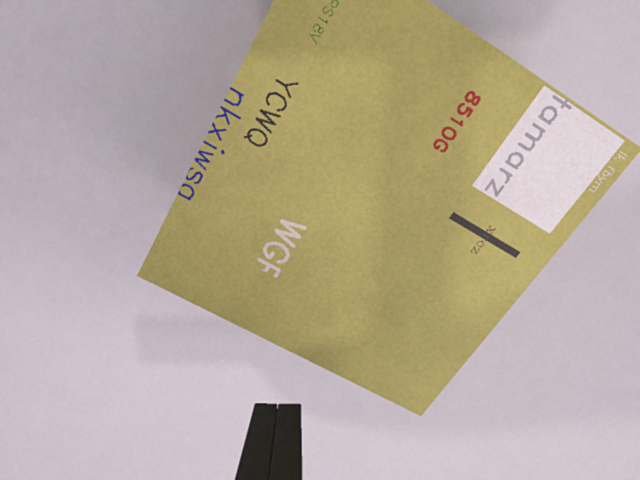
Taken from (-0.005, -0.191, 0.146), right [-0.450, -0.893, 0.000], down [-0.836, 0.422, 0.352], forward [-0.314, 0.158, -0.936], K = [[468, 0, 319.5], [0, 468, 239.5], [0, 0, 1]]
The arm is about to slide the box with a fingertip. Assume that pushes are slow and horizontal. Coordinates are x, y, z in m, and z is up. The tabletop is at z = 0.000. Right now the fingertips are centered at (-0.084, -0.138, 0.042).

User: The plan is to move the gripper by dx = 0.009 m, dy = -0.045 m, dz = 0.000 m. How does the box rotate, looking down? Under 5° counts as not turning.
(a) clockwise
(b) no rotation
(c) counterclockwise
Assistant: c

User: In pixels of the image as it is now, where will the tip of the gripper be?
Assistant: (415, 336)

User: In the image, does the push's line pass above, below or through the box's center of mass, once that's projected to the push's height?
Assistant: Below it
